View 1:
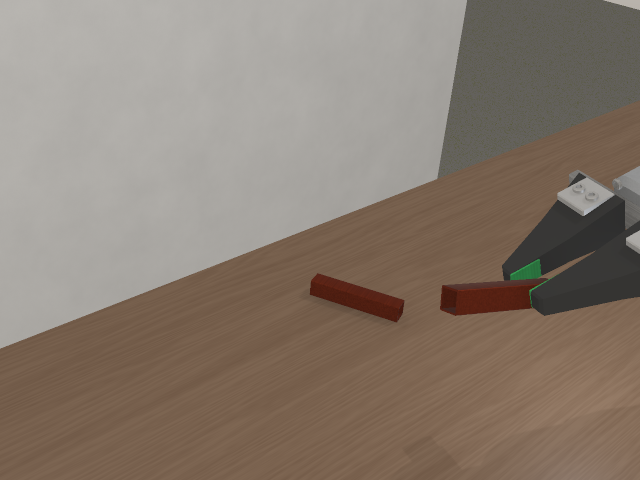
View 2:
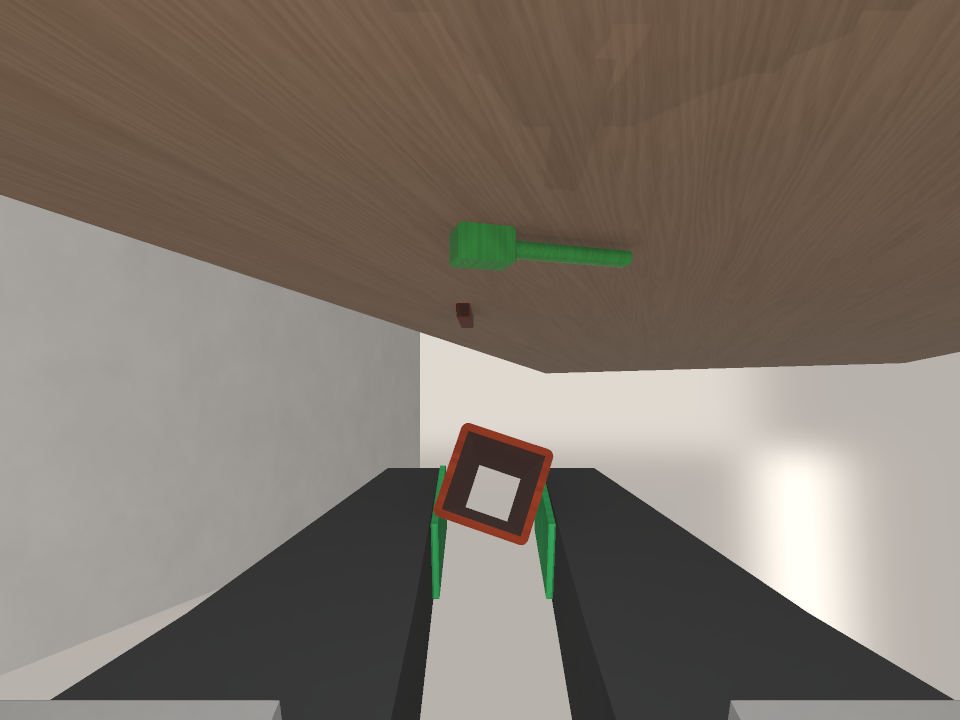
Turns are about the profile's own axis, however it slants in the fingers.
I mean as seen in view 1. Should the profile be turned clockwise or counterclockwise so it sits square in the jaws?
clockwise
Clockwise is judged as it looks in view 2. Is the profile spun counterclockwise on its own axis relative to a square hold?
no
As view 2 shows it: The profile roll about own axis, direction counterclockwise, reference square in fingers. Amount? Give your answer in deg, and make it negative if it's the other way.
-19
